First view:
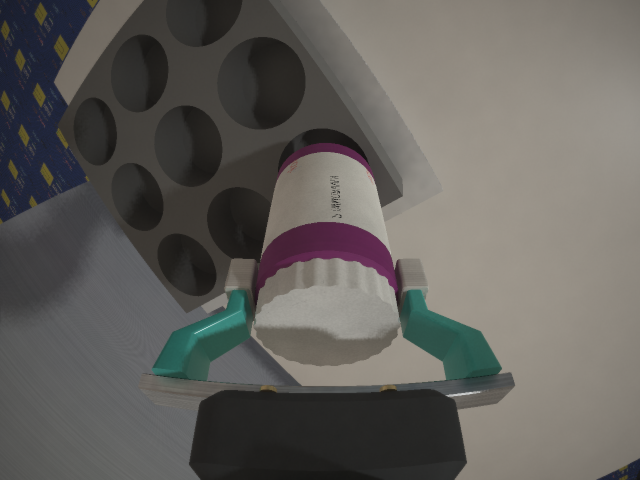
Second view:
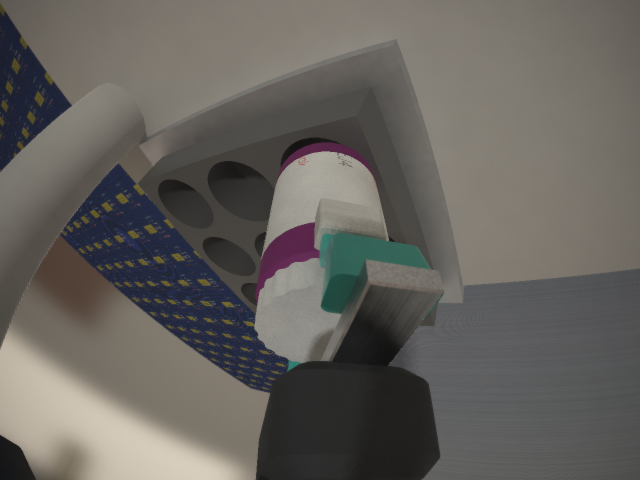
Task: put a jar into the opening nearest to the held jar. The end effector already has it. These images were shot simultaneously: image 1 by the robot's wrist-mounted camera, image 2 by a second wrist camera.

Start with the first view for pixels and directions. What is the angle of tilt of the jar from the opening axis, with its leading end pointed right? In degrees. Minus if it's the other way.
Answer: -12
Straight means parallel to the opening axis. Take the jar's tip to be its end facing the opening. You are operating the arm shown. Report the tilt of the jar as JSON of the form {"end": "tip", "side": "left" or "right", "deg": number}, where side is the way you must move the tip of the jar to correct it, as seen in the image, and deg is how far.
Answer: {"end": "tip", "side": "right", "deg": 12}
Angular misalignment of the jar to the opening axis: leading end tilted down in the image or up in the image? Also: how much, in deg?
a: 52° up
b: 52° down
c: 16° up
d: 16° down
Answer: c
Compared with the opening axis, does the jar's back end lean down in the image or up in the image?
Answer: Down
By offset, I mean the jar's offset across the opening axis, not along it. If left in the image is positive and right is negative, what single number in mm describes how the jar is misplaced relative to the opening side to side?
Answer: -3.4 mm
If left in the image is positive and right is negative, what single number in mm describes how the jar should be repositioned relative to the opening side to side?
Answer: +3.4 mm
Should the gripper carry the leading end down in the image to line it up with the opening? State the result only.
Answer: No
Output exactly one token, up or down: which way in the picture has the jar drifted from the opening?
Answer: down
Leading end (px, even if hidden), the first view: (325, 185)
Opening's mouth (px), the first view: (323, 175)
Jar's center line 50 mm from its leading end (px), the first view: (326, 243)
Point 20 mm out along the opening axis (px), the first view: (315, 184)
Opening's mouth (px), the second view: (324, 177)
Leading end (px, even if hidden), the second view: (326, 185)
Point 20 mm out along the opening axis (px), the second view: (313, 199)
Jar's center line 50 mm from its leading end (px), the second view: (326, 242)
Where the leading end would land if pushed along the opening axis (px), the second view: (330, 175)
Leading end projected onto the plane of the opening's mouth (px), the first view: (328, 181)
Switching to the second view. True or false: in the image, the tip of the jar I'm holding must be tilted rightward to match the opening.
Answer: True
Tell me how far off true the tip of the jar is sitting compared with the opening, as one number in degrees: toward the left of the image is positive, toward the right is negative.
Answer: 13°
